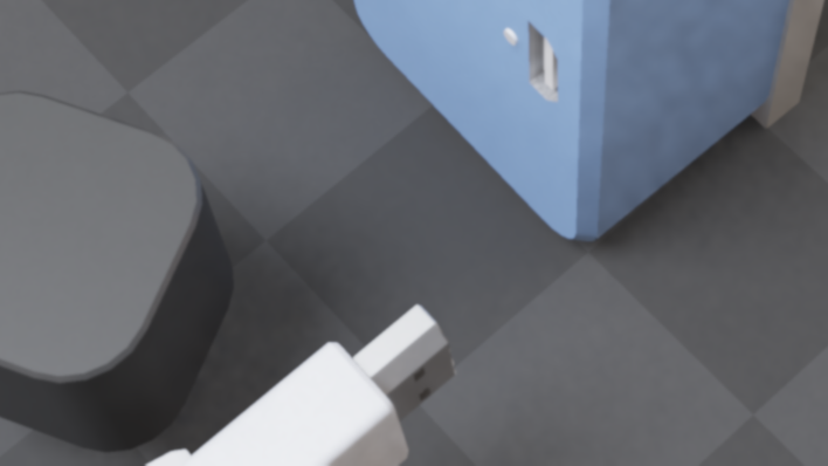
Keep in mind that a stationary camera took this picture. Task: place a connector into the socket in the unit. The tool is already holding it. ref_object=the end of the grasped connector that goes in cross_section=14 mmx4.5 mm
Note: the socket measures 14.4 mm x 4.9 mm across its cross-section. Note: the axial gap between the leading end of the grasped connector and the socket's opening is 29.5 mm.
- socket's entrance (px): (543, 66)
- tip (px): (439, 342)
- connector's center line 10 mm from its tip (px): (365, 404)
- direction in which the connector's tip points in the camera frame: [0.76, -0.61, 0.23]
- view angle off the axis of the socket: 72.0°
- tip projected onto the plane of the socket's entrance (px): (648, 173)
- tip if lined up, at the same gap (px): (336, 227)
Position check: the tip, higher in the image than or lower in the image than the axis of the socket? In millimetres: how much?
16.3 mm lower
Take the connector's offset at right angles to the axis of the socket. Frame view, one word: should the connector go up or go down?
up
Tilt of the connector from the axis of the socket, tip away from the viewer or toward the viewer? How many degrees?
1.4° toward
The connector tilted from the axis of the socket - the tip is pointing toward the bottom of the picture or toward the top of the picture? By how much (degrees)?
1.1° up
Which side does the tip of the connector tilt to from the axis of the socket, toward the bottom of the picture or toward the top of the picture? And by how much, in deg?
1.1° up
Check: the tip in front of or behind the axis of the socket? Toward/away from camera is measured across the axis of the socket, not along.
in front
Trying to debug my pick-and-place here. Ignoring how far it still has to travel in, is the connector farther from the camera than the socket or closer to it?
Closer
